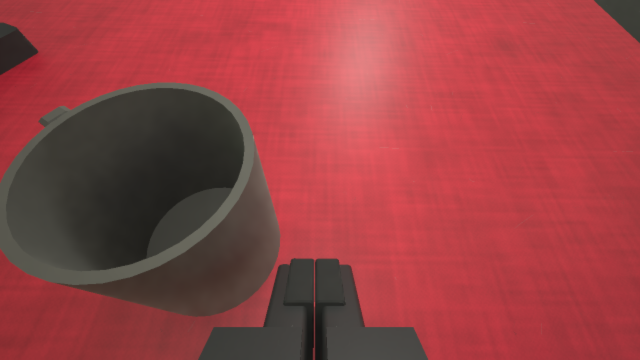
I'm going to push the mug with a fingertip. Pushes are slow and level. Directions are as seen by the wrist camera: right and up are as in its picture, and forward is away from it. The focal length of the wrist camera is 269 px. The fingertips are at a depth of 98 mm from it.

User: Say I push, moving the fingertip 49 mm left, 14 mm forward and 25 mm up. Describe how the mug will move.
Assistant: It slides along with almost no turn.

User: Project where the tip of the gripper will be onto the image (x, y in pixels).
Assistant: (199, 216)

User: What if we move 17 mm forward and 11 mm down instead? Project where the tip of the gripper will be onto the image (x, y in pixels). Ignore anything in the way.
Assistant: (315, 299)

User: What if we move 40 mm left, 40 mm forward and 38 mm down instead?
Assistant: (237, 331)
